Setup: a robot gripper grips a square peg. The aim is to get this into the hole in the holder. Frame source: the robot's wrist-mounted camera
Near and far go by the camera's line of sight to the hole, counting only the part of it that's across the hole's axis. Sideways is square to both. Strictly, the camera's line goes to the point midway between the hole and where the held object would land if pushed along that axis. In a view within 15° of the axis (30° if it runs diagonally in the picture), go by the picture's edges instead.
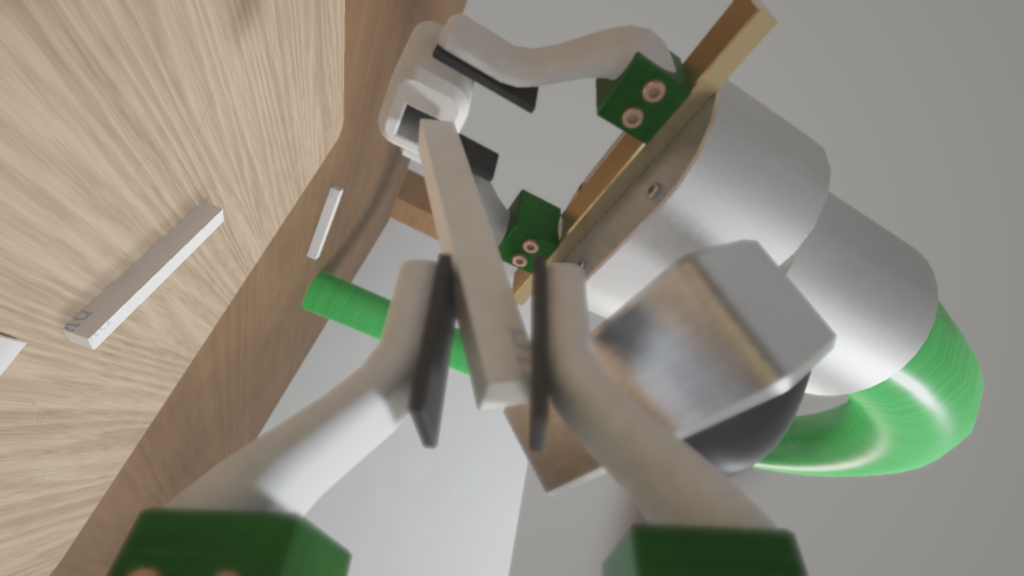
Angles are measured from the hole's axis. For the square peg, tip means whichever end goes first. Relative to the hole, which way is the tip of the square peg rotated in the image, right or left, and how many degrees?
Left, 15.7 degrees
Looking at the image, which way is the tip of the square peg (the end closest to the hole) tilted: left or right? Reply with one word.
left
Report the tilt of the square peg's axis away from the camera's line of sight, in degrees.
30.8°
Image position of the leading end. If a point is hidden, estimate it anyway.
[435, 134]
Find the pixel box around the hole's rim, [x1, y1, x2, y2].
[395, 104, 442, 150]
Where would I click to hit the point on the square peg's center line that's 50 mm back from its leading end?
[474, 273]
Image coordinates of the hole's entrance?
[418, 128]
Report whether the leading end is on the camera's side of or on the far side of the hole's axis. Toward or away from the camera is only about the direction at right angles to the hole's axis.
Camera's side
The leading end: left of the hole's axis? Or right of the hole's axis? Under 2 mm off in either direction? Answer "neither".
Right
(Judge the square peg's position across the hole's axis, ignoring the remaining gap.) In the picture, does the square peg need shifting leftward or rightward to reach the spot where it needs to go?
It needs shifting leftward.
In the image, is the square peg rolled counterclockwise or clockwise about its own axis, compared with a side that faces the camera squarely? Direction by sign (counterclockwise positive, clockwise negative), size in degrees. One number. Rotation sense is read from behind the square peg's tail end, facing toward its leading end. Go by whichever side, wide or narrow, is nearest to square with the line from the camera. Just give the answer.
-20.1
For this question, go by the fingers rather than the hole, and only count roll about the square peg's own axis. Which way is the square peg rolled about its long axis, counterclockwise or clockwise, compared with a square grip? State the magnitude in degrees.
Clockwise, 13.3°
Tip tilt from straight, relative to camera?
7.1° away from the camera.
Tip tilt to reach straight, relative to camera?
7.1° toward the camera.
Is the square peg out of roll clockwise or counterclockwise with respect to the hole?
Counterclockwise
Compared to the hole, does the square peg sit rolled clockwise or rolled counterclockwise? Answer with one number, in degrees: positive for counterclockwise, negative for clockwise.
14.5
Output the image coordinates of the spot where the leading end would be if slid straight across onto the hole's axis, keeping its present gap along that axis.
[416, 134]
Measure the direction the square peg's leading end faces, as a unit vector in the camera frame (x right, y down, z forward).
[-0.26, -0.73, 0.63]
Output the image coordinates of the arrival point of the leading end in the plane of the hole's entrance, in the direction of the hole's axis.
[437, 128]
